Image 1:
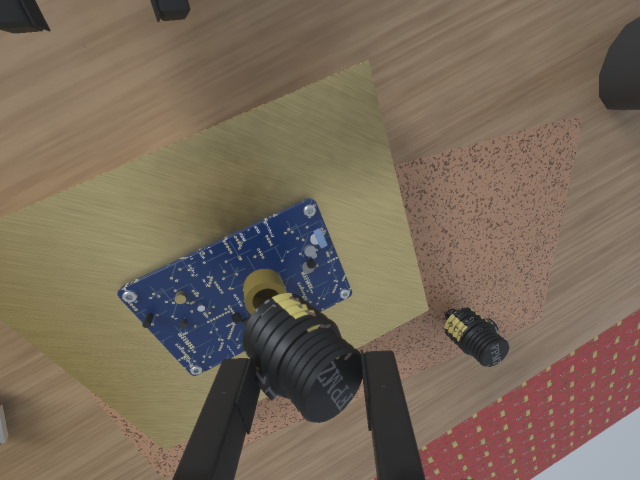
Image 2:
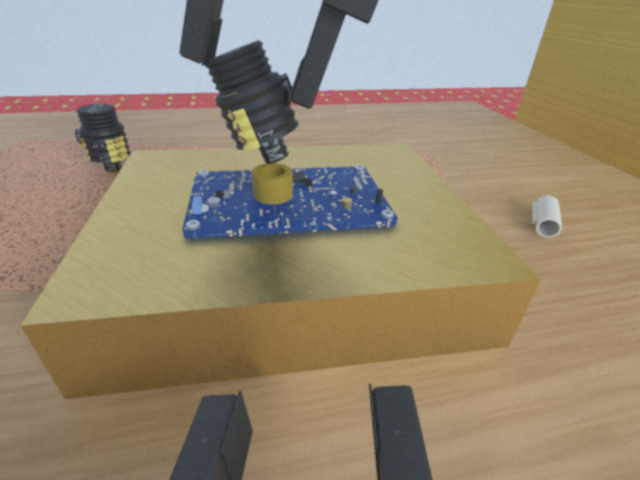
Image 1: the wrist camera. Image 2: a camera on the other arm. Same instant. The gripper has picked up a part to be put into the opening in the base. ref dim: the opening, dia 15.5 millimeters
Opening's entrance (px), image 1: (266, 300)
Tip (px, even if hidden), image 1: (265, 314)
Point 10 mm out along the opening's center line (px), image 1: (268, 311)
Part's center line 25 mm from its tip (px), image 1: (289, 339)
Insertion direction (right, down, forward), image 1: [-0.28, -0.38, 0.88]
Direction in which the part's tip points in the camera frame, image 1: [-0.60, -0.27, 0.75]
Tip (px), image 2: (277, 157)
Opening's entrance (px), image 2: (272, 171)
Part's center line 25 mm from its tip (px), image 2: (259, 116)
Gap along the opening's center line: 6.6 mm
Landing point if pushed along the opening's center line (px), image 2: (277, 168)
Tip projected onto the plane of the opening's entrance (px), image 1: (264, 307)
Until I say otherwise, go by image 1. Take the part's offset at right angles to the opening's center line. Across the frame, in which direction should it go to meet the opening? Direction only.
right
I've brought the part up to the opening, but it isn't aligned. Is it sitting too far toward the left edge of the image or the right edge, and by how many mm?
The left edge, 2.1 mm
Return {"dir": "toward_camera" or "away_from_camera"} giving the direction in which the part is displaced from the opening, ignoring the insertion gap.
{"dir": "away_from_camera"}
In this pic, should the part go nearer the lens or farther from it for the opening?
Nearer
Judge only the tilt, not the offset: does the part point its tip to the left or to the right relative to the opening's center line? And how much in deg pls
21° left
